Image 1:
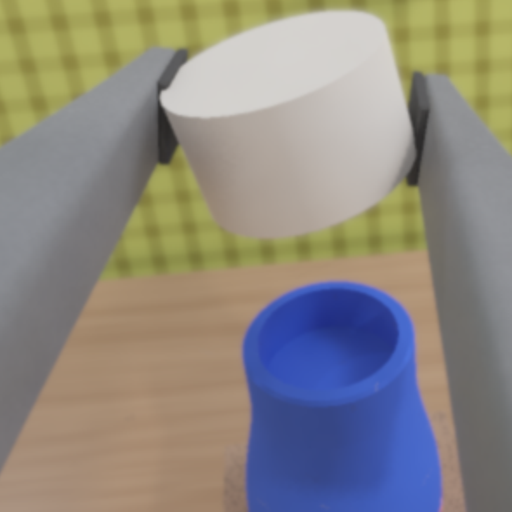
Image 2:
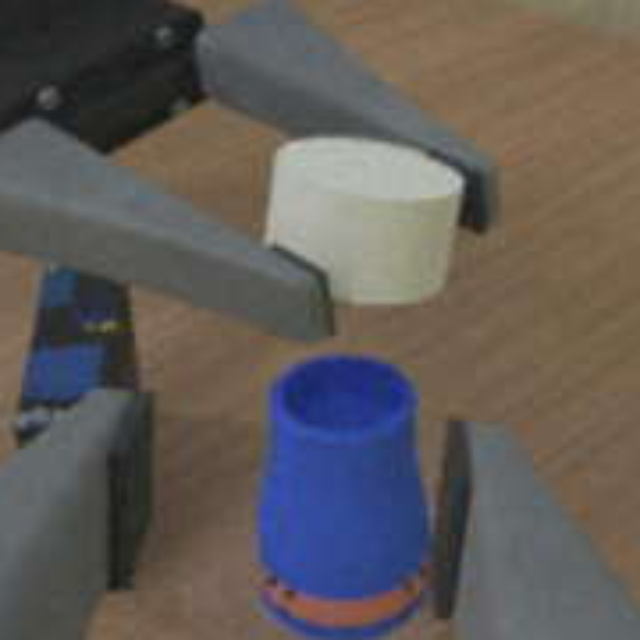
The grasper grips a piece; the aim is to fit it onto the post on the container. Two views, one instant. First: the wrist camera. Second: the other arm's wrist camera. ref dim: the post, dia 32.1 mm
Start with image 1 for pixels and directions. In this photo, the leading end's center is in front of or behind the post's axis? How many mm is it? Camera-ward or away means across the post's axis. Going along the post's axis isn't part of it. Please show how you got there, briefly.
Image 1: leading end at (312,171), post at (328,334)
Image 2: leading end at (353,267), post at (342,394)
Let g be the gap along the axis, d the offset away from image 1's camera, and s the offset to the right in image 1
s ≈ 0.4 mm
In image 1 it looks 26.7 mm out along the axis: 0.74 g + 0.68 d = 26.7
In image 2 it looks 25.5 mm out along the axis: 0.81 g - 0.39 d - 0.44 s = 25.5
Solving: g = 33.2 mm, d = 3.1 mm
So: 3.1 mm behind

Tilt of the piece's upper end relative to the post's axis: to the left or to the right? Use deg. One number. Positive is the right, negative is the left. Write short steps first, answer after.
Leading end at (312,171)
20 mm back along its center line: (275,65)
If it were straight, that would be at (300,61)
The difference has a component of 25.1 px to the left
At about 6.39 px/mm, that's 25.1 / 6.39 = 3.9 mm
Its upper end leans asin(3.9 / 20) = 11° that way, so its leading end points to the right
So: -11
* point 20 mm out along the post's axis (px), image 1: (318,246)
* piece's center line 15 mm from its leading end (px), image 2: (365,197)
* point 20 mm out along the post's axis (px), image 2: (342,316)
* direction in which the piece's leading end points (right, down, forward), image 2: [-0.17, 0.83, 0.53]
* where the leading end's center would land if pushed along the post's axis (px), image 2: (352,400)
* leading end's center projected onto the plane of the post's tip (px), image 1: (328,322)

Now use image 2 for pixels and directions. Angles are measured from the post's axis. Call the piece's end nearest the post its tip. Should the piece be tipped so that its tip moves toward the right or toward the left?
Its tip should move toward the right.
